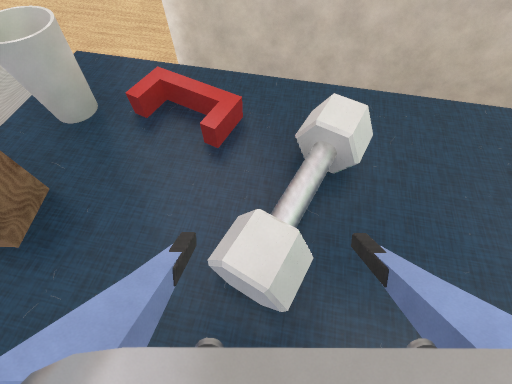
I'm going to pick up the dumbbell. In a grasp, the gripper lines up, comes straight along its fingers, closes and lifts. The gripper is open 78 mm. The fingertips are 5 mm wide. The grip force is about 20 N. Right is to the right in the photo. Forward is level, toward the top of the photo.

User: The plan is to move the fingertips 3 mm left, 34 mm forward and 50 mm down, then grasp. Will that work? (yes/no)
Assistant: no

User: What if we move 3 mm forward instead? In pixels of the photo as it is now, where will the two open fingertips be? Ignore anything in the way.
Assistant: (197, 233) and (350, 234)

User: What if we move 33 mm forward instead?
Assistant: (203, 184) and (340, 185)
